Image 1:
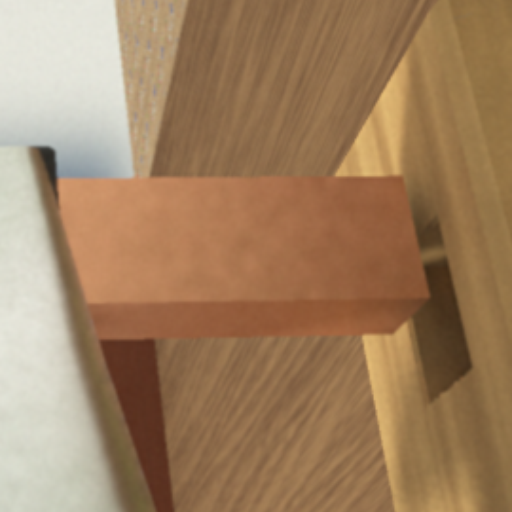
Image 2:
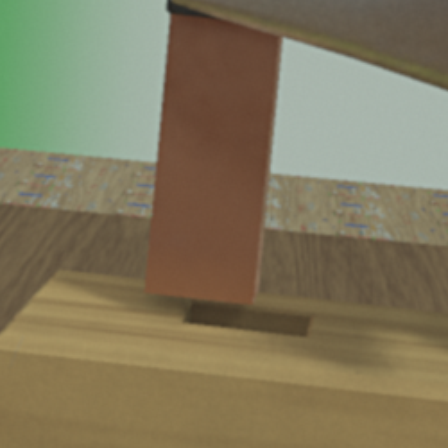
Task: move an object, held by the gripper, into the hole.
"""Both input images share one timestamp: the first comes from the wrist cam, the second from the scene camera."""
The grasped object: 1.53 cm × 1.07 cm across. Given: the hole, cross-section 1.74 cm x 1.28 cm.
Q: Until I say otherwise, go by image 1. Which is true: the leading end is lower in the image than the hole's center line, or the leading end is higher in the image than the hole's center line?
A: higher
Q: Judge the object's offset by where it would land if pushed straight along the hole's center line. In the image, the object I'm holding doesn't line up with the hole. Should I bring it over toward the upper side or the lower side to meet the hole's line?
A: lower
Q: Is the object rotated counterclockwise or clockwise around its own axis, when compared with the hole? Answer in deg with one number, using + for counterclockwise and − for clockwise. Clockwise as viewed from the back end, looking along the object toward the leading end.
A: 0
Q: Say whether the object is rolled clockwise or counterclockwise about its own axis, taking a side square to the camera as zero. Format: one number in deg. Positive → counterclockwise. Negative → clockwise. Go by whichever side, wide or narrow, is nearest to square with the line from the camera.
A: 26
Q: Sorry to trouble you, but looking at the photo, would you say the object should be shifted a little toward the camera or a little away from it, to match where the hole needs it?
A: toward
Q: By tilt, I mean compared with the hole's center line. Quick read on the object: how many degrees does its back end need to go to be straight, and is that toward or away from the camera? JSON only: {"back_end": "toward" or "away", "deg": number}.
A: {"back_end": "away", "deg": 2}
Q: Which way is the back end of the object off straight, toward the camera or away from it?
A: Toward the camera, by 2°.
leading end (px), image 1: (398, 256)
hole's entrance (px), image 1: (430, 313)
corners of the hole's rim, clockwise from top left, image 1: (436, 219), (470, 366), (425, 403), (397, 267)
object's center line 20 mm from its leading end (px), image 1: (228, 258)
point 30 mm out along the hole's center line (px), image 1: (169, 321)
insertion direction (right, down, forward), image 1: [1.00, -0.03, 0.03]
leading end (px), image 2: (202, 291)
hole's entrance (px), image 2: (247, 317)
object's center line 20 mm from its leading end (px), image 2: (215, 152)
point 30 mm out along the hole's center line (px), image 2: (267, 108)
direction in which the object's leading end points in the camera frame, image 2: [-0.10, 0.99, 0.09]
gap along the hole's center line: 3 mm
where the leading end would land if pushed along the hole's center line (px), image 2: (200, 310)
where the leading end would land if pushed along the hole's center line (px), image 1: (422, 255)
